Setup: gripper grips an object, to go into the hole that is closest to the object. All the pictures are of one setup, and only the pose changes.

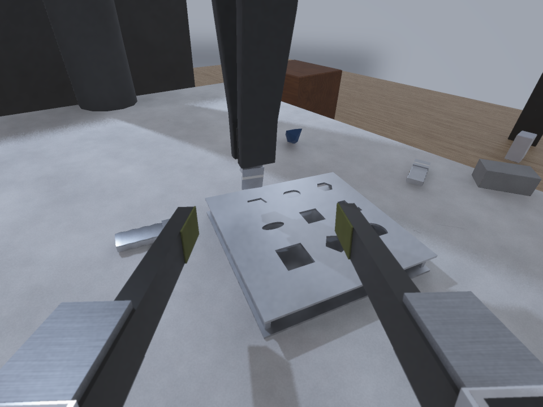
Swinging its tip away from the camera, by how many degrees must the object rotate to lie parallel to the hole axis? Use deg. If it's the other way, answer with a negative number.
-1
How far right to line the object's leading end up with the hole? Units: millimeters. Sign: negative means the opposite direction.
4.1

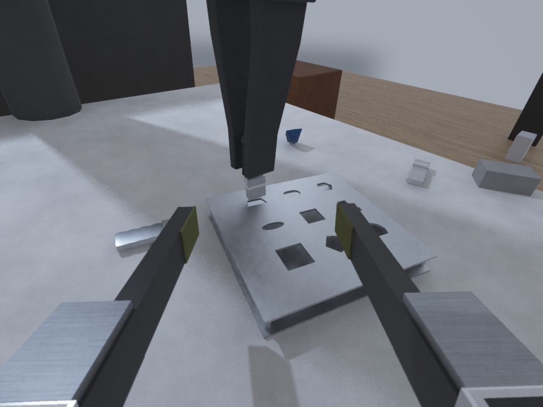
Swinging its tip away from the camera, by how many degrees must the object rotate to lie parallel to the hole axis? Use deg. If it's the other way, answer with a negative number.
9
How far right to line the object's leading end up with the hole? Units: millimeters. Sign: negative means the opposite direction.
0.9

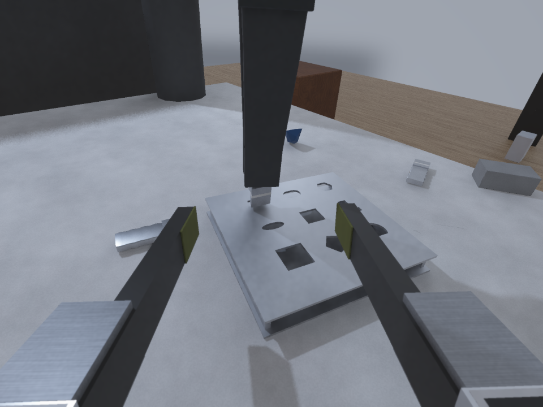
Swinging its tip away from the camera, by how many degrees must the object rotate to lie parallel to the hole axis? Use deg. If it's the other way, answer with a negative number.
-1
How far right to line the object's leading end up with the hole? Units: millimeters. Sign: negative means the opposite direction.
-2.0

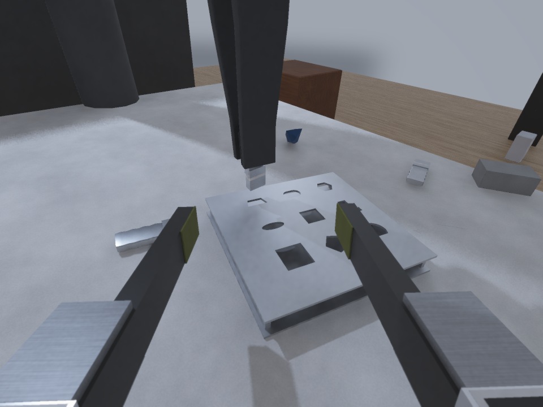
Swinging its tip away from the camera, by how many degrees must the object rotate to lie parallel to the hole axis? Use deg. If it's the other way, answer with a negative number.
4
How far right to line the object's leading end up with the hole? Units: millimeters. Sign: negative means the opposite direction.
1.0

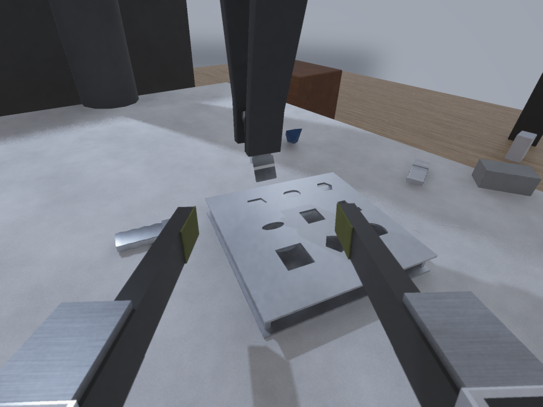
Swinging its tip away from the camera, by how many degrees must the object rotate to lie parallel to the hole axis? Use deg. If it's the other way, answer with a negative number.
23
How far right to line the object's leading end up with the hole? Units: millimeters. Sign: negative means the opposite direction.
-5.7

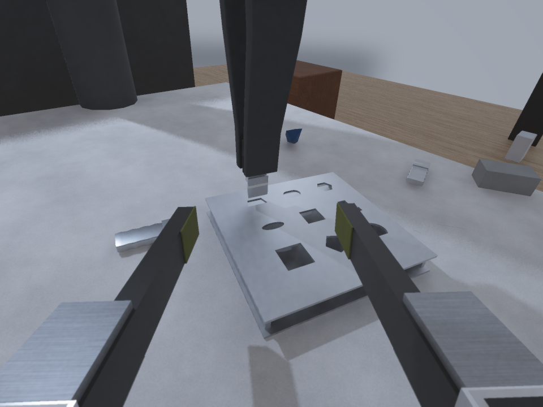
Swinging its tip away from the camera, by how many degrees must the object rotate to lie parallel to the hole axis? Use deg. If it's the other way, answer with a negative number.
0
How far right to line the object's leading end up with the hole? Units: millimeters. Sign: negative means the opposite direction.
0.0

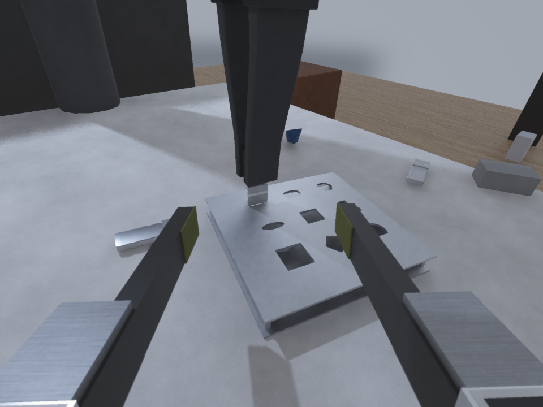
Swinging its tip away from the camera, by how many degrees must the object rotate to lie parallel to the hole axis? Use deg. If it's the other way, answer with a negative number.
0
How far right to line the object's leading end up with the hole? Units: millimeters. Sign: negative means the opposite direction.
0.0
